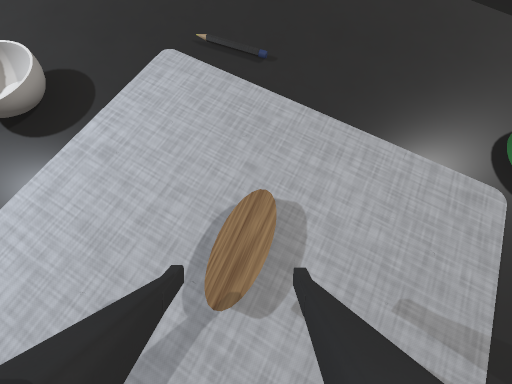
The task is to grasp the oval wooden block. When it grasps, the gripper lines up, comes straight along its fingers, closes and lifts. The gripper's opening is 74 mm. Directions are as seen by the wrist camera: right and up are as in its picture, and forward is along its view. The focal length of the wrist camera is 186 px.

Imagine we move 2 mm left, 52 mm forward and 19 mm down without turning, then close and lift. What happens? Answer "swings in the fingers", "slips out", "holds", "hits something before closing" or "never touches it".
holds
